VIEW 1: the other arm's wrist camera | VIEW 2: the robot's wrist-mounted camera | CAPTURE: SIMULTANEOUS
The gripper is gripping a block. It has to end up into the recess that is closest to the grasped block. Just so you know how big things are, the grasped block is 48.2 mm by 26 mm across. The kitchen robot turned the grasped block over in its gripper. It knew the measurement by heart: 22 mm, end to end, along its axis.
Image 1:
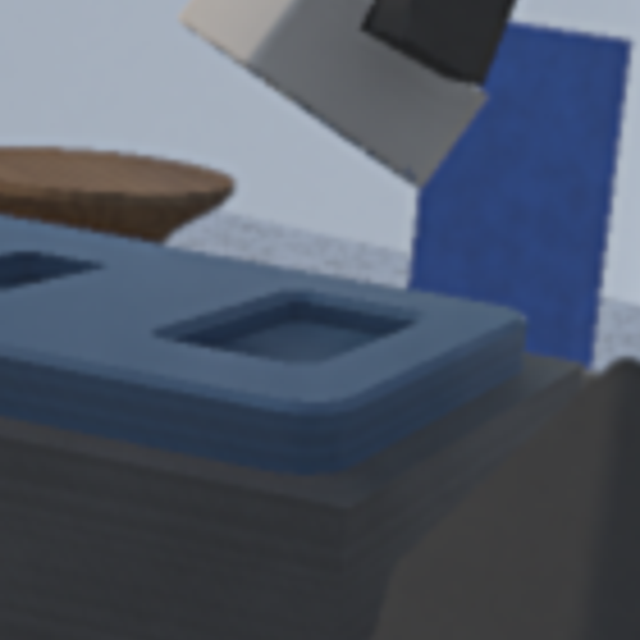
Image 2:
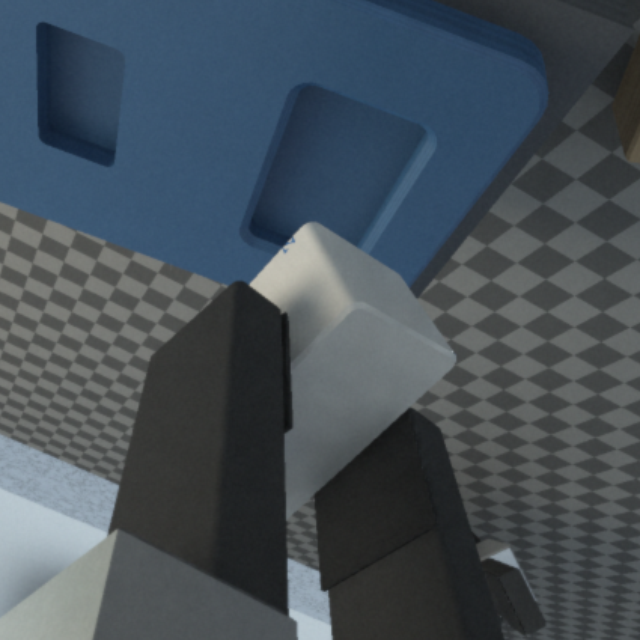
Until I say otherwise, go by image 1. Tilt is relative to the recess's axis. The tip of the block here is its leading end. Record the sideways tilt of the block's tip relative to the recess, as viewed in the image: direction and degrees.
Left, 30°
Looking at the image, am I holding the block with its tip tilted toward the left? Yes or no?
Yes
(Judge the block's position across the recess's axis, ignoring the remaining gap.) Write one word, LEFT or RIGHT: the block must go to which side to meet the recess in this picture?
RIGHT
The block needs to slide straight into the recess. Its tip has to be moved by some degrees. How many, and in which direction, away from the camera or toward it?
7 degrees, away from the camera.
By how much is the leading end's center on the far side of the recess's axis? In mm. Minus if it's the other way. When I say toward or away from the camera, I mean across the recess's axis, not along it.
-0.8
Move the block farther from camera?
Yes
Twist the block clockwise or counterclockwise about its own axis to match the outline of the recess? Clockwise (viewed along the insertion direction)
Counterclockwise
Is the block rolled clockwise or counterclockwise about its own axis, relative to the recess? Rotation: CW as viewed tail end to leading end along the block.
Clockwise
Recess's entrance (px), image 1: (301,323)
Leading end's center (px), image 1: (302,108)
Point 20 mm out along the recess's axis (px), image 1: (311,218)
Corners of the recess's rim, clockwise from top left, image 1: (154,334), (297,290), (427,314), (305,363)
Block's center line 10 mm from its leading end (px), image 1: (335,64)
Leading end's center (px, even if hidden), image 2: (273,338)
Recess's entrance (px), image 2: (326,193)
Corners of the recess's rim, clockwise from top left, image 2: (301,86), (432,135), (345,276), (244,238)
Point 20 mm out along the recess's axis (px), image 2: (310,257)
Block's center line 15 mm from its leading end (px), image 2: (296,399)
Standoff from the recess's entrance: 40.0 mm
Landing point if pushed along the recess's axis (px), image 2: (313,196)
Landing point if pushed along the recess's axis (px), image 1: (282,323)
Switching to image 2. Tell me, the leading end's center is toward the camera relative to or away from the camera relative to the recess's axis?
Away
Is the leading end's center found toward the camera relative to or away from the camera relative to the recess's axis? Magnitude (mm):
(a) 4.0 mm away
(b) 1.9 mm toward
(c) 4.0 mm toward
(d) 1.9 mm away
d
